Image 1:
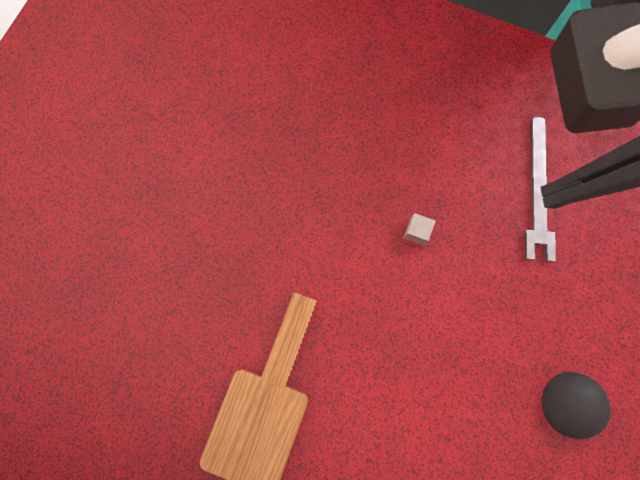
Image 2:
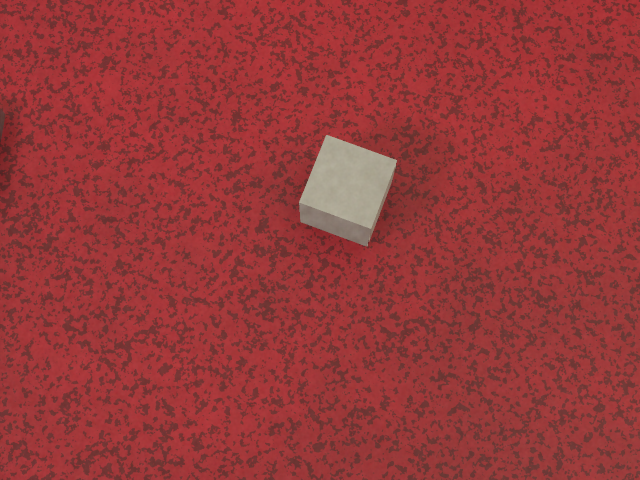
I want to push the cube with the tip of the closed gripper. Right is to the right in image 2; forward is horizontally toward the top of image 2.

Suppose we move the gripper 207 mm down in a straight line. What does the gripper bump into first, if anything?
The table
